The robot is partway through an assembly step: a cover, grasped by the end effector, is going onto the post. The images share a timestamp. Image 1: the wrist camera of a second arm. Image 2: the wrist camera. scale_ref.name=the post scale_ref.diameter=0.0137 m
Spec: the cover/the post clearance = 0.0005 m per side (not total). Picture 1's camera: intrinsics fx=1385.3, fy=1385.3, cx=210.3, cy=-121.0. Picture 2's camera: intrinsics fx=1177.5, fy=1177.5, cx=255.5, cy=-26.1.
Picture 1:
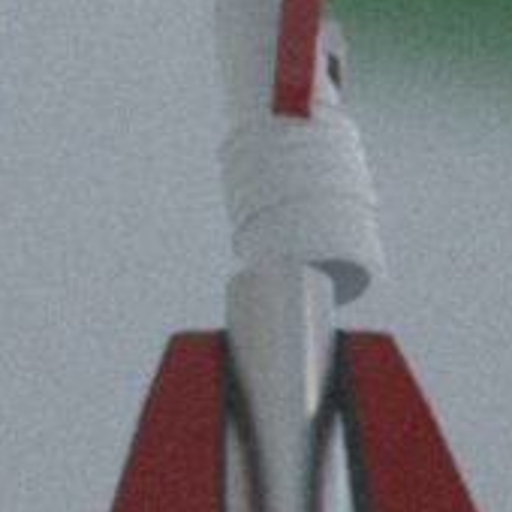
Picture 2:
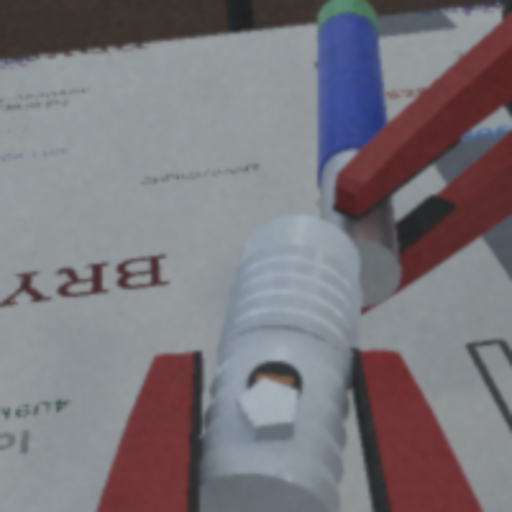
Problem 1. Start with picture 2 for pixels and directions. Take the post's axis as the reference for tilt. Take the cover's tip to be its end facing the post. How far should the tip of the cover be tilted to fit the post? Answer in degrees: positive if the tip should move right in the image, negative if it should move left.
-6°
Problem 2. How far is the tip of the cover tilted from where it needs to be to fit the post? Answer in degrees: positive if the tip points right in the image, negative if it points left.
+6°
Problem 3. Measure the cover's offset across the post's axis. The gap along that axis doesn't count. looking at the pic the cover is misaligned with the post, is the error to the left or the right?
to the left
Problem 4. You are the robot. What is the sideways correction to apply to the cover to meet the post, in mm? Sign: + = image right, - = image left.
+10 mm
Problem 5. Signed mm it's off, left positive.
10 mm
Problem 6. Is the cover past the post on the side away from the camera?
No
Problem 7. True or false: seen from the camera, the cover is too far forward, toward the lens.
True
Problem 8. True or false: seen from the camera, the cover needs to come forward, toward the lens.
False
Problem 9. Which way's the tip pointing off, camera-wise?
Toward the camera.
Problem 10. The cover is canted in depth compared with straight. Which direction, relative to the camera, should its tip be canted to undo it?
Away from the camera
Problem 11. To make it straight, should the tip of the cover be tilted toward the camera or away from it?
The tip should be tilted 8° away from the camera.
